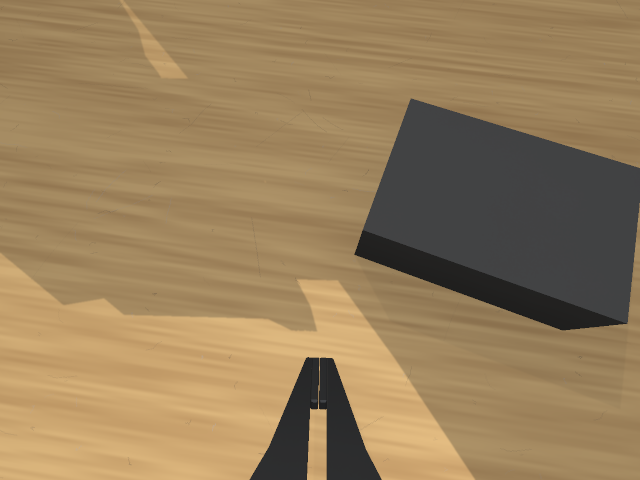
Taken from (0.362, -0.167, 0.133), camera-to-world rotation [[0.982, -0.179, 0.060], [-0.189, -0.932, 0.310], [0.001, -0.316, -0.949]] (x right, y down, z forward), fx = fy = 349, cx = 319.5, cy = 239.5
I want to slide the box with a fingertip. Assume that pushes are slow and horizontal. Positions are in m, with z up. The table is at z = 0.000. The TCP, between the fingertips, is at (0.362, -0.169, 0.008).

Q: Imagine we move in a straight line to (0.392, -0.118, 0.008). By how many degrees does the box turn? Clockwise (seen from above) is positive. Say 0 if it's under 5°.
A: 17

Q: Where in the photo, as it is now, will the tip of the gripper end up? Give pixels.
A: (371, 210)

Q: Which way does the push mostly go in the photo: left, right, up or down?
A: up

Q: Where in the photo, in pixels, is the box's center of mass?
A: (487, 215)

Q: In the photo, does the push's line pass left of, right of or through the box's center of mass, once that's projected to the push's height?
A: Left of it

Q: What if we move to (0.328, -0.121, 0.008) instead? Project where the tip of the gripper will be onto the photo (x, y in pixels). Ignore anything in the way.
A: (207, 246)

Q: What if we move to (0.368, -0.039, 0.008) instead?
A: (277, 61)
